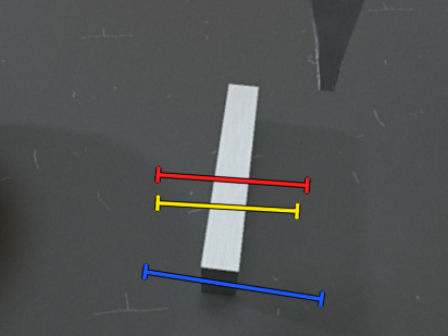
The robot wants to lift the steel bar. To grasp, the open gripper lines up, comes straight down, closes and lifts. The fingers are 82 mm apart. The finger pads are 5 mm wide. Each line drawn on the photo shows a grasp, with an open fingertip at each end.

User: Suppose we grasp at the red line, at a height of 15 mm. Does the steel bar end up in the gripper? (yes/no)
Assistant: yes
